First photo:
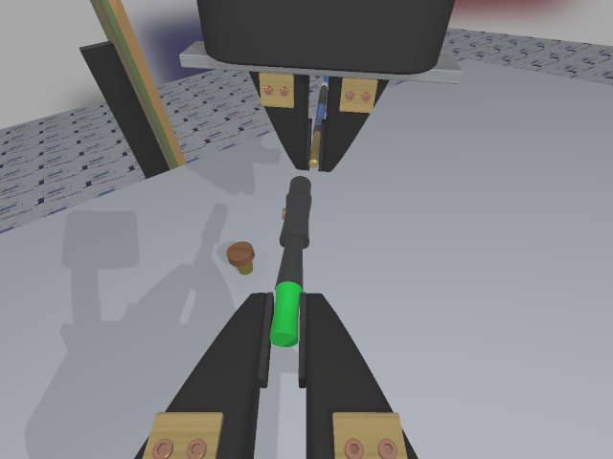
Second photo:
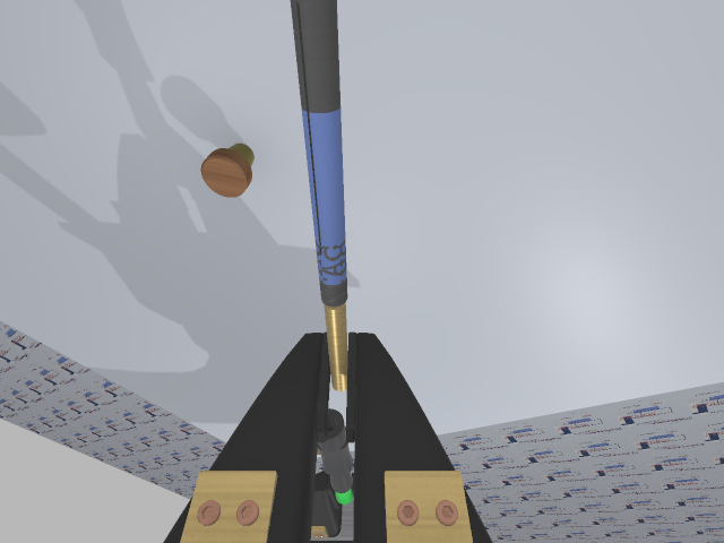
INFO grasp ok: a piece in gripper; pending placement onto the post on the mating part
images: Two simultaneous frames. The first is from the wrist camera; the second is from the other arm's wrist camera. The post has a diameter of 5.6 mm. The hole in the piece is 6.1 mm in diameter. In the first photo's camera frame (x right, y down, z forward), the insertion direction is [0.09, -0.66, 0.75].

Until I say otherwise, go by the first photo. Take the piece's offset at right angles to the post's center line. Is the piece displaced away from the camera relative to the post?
No

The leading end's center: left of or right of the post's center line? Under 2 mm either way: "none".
Left

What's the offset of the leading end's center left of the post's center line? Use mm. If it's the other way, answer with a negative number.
+5

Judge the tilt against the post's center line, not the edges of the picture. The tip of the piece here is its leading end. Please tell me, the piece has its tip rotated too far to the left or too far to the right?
Too far to the left.

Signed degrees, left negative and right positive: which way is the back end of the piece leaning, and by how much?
+2°

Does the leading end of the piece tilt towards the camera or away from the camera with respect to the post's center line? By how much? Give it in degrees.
3° towards
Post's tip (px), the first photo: (313, 164)
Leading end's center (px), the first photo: (300, 184)
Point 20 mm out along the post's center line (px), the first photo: (310, 183)
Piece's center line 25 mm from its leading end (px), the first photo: (297, 215)
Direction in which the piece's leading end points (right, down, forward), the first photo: [0.05, -0.70, 0.71]
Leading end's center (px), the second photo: (328, 423)
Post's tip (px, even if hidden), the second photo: (340, 385)
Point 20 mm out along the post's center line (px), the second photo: (342, 415)
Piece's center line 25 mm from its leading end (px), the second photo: (334, 448)
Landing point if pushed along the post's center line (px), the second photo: (324, 388)
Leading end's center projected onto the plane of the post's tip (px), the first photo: (304, 162)

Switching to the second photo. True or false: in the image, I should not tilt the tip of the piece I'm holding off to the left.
True

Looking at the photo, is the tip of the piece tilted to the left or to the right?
To the left.

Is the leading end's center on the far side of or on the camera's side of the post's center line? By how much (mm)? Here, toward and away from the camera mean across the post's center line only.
0 mm
